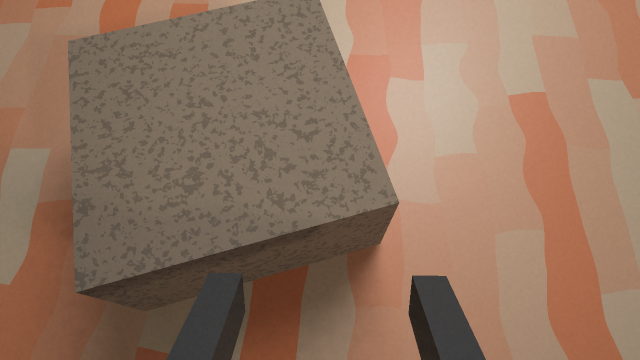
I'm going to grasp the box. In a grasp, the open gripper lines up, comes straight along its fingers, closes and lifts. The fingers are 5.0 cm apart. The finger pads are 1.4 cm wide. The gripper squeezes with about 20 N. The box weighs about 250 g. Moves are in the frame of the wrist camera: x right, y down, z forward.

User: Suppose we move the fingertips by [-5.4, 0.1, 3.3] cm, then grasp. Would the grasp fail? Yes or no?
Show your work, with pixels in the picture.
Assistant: Open fingertips: [120, 269] and [249, 271]
Their height above the table: 6.0 cm
Way in: a finger hits the box at [86, 289].
Answer: Yes

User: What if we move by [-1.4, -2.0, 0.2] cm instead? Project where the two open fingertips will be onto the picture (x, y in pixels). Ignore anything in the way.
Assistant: [200, 225] and [363, 227]

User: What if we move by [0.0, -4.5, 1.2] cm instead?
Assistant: [251, 145] and [401, 146]

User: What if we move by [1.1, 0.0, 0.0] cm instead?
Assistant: [281, 292] and [448, 295]
